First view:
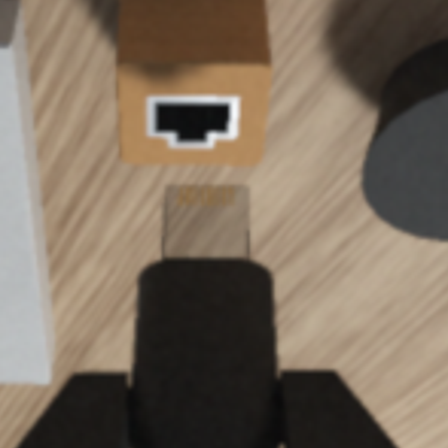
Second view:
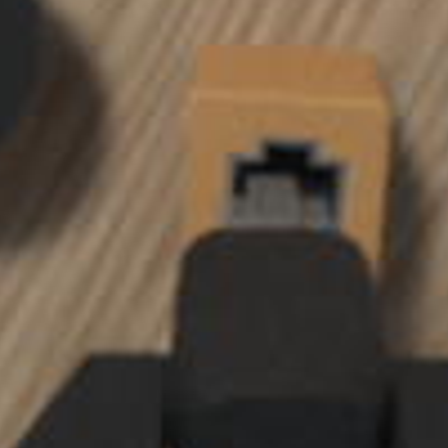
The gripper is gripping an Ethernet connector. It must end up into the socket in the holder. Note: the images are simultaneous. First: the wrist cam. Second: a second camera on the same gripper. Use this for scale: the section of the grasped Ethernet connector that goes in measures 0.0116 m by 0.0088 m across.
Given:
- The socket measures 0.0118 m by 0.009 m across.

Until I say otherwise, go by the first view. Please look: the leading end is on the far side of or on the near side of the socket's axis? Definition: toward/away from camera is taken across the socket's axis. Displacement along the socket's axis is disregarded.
Far side
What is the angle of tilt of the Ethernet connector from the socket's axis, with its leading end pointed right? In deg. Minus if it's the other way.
1
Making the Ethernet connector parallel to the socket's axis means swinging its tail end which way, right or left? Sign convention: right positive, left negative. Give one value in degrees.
1
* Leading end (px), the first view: [206, 199]
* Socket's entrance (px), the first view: [192, 117]
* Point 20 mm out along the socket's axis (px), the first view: [192, 218]
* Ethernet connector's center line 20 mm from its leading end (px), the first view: [205, 316]
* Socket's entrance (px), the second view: [285, 191]
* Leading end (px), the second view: [269, 227]
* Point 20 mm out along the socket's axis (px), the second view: [289, 264]
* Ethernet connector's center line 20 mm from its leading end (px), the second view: [274, 314]
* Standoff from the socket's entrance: 15 mm
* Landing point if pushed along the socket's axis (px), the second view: [268, 176]
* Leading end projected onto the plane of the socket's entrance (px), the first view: [205, 125]
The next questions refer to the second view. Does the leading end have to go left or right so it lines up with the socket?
Right
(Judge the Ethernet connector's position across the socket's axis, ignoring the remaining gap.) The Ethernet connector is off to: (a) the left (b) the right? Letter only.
a
